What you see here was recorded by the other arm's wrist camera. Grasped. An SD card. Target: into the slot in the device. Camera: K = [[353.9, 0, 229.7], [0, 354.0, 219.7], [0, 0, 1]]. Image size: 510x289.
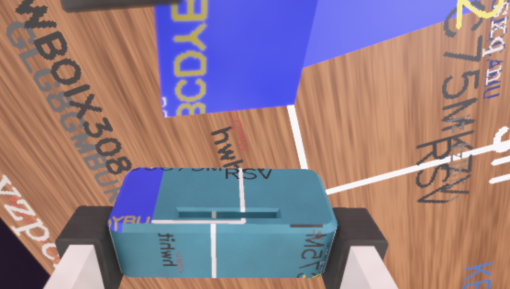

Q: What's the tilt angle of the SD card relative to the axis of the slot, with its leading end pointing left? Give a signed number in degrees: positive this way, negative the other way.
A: 3.1
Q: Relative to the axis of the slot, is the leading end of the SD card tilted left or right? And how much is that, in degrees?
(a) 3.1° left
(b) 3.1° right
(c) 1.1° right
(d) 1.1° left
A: a
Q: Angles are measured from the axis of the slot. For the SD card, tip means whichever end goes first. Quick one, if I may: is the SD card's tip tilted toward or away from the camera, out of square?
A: Away
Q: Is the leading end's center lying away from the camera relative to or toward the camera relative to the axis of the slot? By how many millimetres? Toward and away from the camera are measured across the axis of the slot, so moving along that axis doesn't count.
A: Toward, 5.7 mm
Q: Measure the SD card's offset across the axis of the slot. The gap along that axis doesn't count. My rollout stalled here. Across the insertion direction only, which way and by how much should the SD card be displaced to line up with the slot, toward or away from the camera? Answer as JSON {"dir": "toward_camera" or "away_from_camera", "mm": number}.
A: {"dir": "away_from_camera", "mm": 5.7}
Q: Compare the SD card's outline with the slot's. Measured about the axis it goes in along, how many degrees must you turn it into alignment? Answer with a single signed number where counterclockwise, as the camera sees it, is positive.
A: -15.7 degrees
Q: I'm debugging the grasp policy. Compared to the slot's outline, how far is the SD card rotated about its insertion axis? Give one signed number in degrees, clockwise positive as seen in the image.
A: -15.7°
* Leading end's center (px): [230, 108]
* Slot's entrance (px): [227, 212]
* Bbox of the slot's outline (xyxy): [177, 209, 278, 216]
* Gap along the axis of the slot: 29.0 mm
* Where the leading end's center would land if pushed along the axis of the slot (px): [228, 228]
